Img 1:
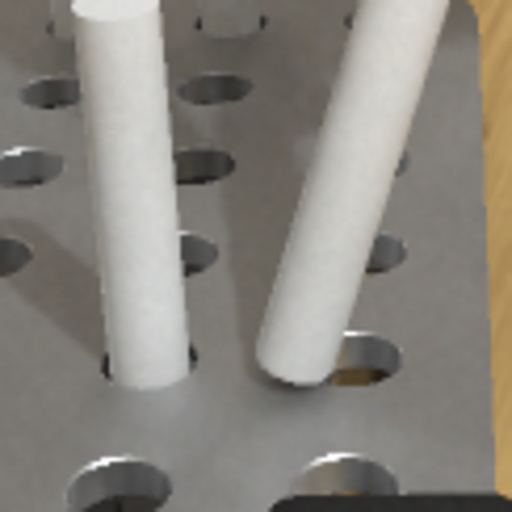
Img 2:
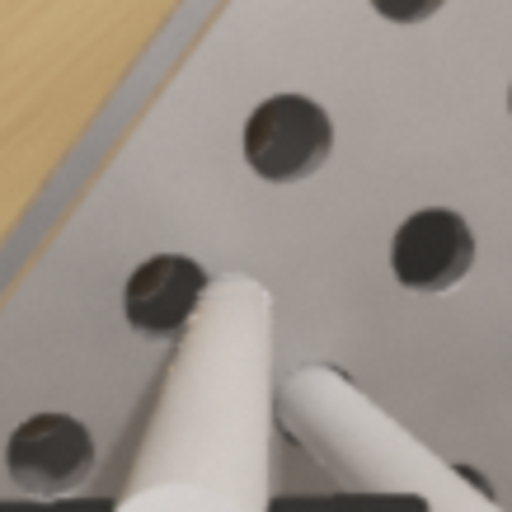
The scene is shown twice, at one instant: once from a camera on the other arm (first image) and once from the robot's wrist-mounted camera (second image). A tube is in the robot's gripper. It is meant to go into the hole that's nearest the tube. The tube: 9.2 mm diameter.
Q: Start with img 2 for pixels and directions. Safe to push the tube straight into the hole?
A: No. Swing the tube's tail end 19 degrees right and 5 degrees down in the image, pivoting on its leading end. Move the tube 8 mm left and 1 mm up in the image. Then slide it straight in.
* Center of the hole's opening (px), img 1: (355, 358)
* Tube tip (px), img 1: (292, 365)
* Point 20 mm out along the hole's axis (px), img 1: (348, 205)
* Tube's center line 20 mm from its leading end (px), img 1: (341, 207)
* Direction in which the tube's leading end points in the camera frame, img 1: [-0.28, 0.92, 0.28]
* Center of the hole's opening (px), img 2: (168, 299)
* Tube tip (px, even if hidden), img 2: (233, 310)
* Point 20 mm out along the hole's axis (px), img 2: (214, 347)
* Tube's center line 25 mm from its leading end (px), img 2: (224, 354)
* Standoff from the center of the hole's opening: 2 mm
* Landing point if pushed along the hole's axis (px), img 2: (230, 307)
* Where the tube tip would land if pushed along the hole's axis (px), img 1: (293, 376)
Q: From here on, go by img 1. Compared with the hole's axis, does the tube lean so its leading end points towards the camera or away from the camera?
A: Towards
